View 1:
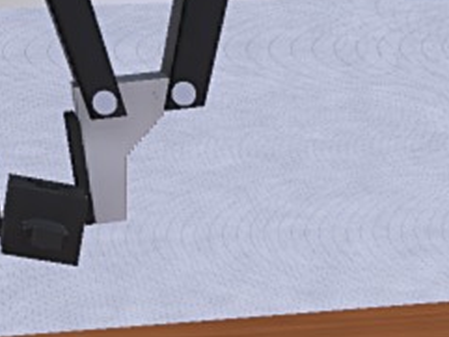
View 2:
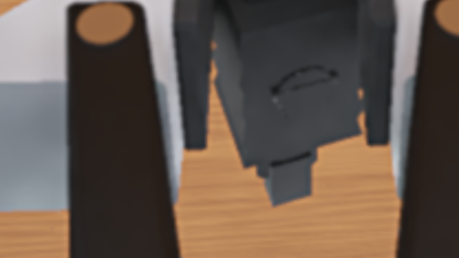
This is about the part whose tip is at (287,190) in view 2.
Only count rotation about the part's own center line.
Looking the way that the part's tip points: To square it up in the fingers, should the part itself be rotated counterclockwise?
no

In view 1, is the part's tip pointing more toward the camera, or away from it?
toward

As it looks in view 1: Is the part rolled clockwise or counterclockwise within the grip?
clockwise

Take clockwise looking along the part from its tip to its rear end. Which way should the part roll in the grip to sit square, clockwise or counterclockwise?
counterclockwise

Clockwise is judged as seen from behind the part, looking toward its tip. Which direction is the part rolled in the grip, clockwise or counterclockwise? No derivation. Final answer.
counterclockwise
